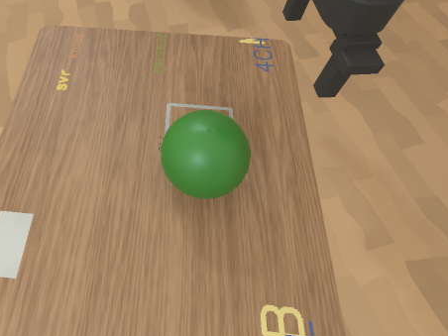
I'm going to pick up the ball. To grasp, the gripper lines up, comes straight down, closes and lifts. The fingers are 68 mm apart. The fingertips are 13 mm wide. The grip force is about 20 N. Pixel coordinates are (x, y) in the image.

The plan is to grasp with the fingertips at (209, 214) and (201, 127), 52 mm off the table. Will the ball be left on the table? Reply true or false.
true
